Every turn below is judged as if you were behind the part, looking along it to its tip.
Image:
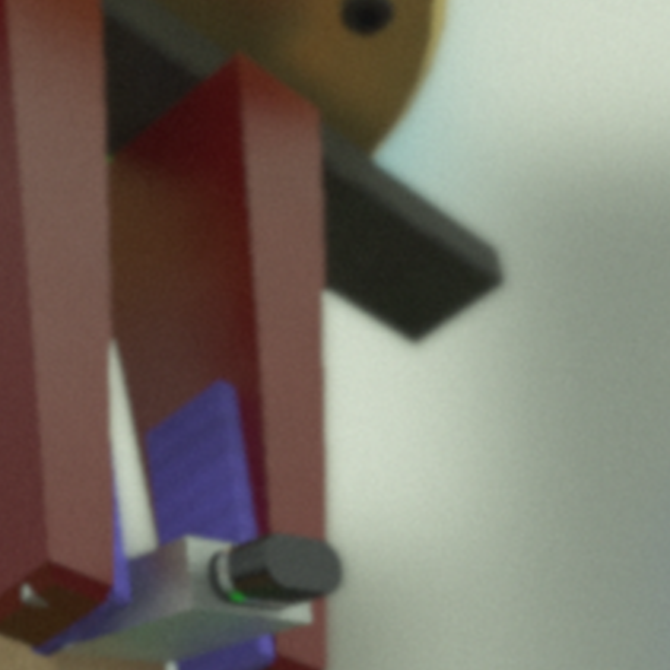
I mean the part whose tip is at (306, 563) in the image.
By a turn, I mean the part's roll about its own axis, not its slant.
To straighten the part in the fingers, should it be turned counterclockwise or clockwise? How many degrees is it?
counterclockwise, 13.0 degrees

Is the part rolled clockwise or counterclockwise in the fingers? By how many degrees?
clockwise, 13.0 degrees
